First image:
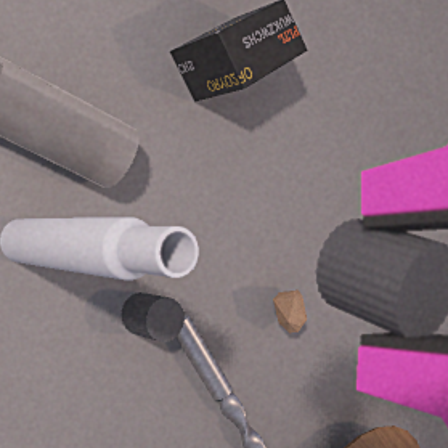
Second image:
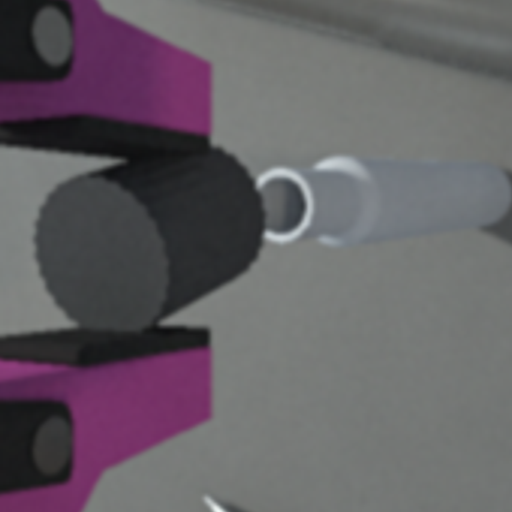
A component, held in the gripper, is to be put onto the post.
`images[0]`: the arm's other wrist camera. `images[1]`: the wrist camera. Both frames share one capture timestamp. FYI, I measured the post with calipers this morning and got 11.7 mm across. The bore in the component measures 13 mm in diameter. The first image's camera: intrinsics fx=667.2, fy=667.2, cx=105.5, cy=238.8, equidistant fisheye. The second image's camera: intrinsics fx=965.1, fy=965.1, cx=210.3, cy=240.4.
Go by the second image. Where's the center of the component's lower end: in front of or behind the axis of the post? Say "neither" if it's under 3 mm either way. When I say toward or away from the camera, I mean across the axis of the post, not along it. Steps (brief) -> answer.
The second image: leading end at (202, 213), post at (280, 205)
The first image: leading end at (348, 263), post at (178, 252)
Let g be the gap along the axis, d the offset away from the second image's camera, and s the offset downward in the second image
s ≈ 0.5 mm
In the second image it looks 9.2 mm out along the axis: 0.48 g + 0.88 d = 9.2
In the first image it looks 32.5 mm out along the axis: 0.55 g - 0.84 d + 0.04 s = 32.5
Solving: g = 40.9 mm, d = -11.9 mm
Final answer: In front
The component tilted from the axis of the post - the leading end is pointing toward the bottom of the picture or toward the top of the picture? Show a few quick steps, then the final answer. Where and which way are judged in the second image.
Leading end at (202, 213)
10 mm back along its center line: (153, 234)
If it were straight, that would be at (152, 216)
The difference has a component of 18.2 px toward the bottom of the picture
At about 9.14 px/mm, that's 18.2 / 9.14 = 2.0 mm
Its rear end leans asin(2.0 / 10) = 12° that way, so its leading end points toward the top of the picture
Final answer: Up
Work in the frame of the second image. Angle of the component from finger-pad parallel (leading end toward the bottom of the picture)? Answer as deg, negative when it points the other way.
-15
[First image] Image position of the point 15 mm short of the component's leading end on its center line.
(408, 285)
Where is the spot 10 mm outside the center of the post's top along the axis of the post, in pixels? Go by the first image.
(203, 254)
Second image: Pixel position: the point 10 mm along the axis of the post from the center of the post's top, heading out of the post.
(248, 207)
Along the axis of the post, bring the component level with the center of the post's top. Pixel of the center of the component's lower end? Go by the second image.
(348, 204)
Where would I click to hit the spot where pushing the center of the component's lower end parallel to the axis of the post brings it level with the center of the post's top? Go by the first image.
(219, 254)
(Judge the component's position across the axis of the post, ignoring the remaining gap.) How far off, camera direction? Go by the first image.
11.9 mm too far from the camera.
